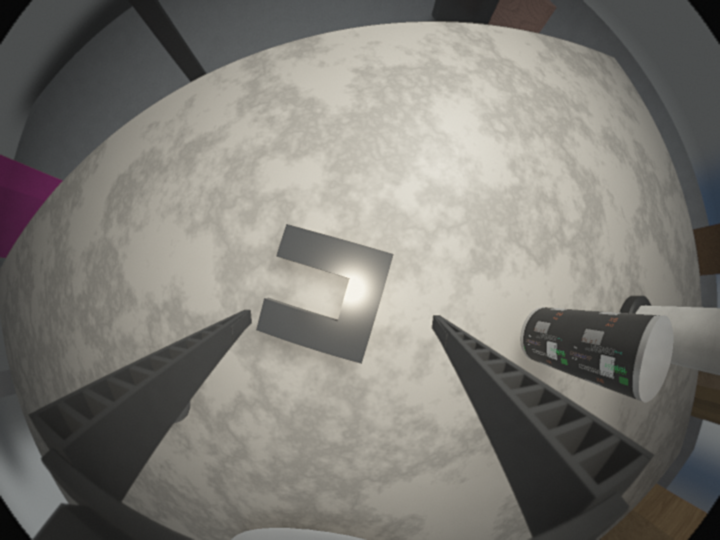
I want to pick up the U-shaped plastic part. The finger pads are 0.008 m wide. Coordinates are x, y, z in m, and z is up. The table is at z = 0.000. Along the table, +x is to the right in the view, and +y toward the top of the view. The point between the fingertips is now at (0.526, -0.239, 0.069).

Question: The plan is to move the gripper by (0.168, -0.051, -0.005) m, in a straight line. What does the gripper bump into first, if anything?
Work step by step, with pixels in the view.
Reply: Path of the gripper's tip: (339, 320) to (568, 374)
Height above the table: 0.069 m to 0.065 m
After 0.102 m, a finger hits the can at (639, 385).
Answer: The can
